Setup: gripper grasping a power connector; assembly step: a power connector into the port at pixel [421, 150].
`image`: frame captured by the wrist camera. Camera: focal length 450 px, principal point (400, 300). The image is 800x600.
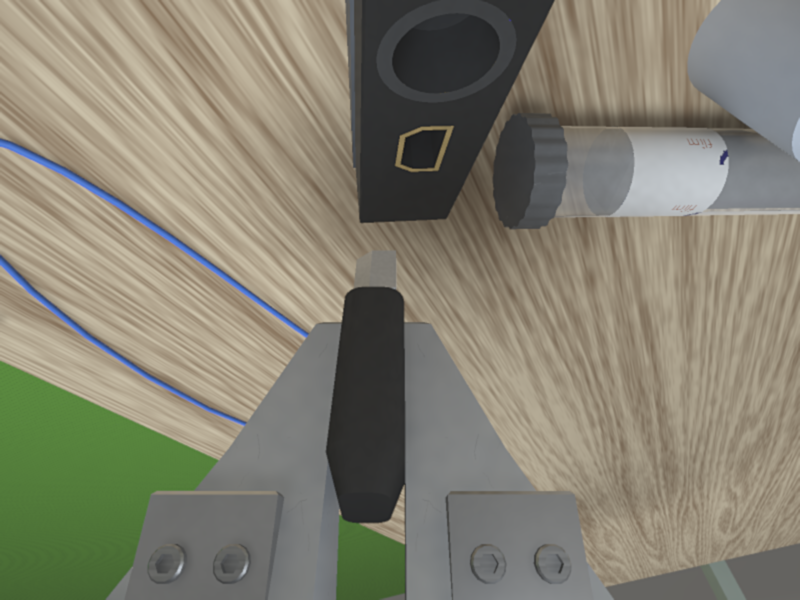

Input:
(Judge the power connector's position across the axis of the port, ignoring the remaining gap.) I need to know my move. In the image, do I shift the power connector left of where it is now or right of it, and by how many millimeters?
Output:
Right of it, 12.6 mm
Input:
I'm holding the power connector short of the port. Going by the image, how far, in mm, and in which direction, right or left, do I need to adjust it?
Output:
12.6 mm, right
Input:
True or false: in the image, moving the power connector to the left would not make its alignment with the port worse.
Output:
False
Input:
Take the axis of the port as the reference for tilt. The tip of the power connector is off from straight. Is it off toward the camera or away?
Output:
away
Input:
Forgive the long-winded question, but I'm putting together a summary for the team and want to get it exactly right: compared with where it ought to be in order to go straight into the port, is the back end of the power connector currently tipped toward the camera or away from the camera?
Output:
Toward
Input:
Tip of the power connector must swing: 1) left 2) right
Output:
1
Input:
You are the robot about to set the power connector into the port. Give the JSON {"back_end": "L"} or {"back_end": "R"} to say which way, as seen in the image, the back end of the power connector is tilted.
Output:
{"back_end": "L"}
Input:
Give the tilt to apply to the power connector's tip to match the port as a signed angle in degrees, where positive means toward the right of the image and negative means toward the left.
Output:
-3°
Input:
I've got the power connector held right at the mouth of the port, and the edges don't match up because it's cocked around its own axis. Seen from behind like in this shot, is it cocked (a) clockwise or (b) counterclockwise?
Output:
b
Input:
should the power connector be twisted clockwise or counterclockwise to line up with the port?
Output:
clockwise
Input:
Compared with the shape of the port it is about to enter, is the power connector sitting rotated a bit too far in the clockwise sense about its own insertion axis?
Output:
No
